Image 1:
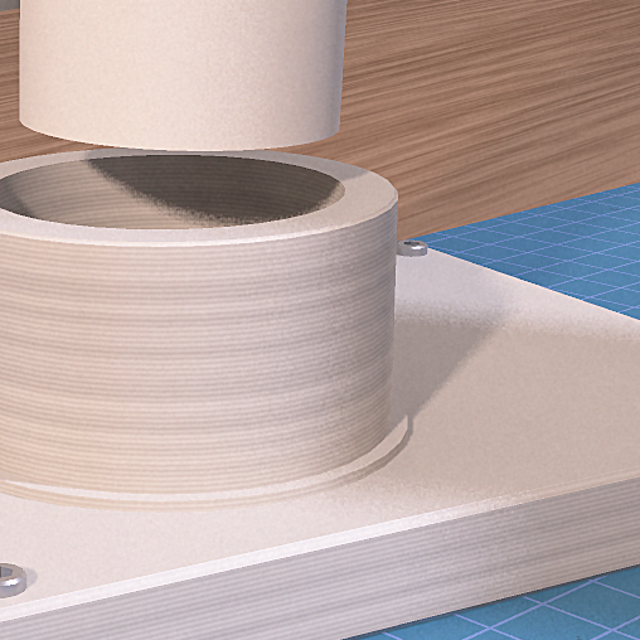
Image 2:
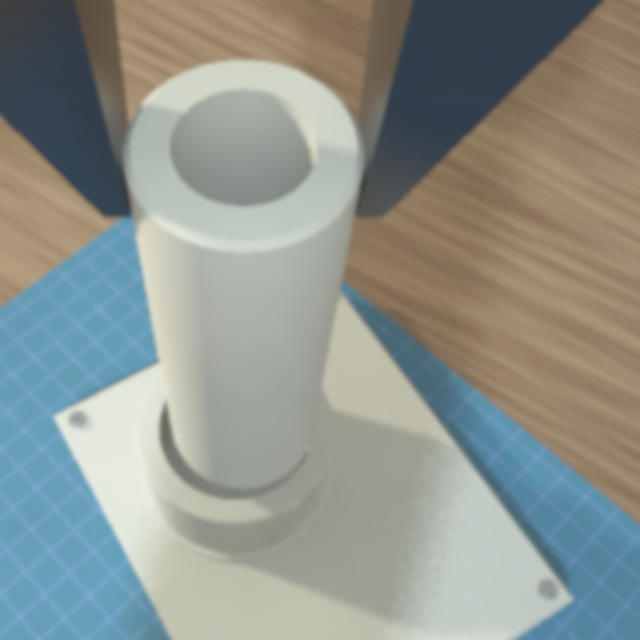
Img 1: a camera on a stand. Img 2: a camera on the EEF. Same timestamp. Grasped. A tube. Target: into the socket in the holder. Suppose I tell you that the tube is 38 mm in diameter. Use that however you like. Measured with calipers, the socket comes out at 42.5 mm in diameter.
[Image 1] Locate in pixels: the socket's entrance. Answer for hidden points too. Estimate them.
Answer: (165, 188)
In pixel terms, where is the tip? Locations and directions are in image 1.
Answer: (179, 120)
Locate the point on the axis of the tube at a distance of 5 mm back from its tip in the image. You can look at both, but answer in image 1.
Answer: (180, 78)
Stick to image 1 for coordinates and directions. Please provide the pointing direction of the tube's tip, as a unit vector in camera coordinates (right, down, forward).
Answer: [-0.03, 0.95, 0.31]
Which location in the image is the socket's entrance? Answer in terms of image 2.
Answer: (235, 426)
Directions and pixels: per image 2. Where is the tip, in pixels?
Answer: (243, 420)
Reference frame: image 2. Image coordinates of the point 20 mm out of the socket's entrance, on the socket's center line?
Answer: (234, 394)
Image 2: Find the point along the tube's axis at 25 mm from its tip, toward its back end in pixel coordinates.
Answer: (243, 381)
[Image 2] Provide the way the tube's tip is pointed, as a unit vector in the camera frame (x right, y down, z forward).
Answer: [0.00, 0.46, 0.89]
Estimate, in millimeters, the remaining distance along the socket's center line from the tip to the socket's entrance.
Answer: 8 mm
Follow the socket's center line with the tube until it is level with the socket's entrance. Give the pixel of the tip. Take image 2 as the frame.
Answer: (243, 431)
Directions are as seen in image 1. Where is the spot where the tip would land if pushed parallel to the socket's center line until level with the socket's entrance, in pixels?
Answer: (179, 185)
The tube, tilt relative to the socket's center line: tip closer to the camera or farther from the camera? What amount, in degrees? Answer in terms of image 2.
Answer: 2.1° farther
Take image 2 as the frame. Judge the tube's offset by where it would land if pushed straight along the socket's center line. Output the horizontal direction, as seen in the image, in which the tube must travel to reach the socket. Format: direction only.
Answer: left
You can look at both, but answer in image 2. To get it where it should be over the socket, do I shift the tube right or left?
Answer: left
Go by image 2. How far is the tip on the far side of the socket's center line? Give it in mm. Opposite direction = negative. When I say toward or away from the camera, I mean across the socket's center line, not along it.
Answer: -2
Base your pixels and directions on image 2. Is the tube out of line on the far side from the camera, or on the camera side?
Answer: On the camera side, 2 mm.
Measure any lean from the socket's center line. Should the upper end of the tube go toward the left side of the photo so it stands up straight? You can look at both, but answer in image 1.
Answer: Yes
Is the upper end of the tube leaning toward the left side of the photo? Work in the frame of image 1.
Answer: No
